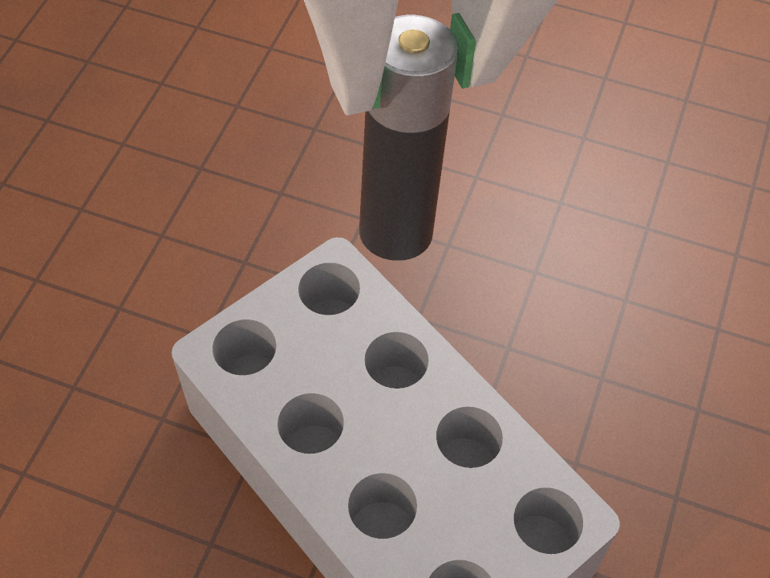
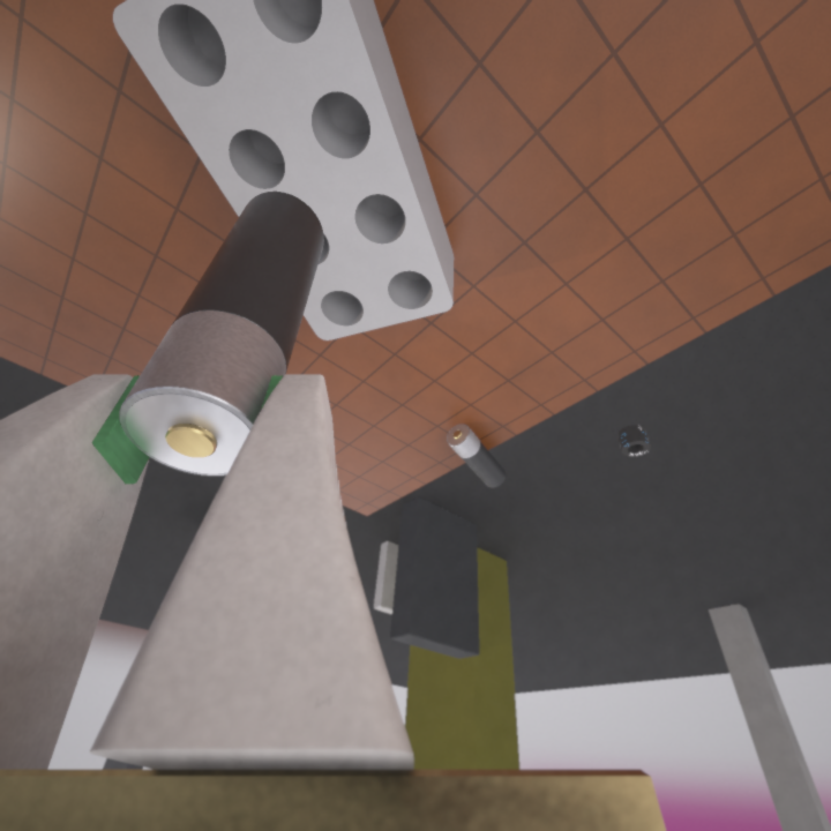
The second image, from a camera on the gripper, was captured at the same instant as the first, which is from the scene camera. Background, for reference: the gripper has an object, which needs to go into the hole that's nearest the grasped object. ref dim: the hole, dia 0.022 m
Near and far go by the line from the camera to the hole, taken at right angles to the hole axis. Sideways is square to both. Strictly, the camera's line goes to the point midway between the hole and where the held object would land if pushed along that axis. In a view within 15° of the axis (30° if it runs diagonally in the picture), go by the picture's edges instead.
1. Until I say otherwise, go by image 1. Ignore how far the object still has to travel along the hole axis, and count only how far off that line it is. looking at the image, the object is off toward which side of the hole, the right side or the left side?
the left side
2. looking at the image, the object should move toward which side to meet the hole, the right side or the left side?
the right side
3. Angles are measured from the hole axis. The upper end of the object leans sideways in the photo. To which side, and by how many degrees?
Right, 2°
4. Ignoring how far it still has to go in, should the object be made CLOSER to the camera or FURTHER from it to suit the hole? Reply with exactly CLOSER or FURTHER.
FURTHER
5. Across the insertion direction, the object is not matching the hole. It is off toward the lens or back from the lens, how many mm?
Toward the lens, 0.7 mm.
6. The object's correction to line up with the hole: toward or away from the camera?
Away
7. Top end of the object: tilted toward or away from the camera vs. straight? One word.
away
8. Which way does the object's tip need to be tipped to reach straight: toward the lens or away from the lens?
Away from the lens, by 4°.
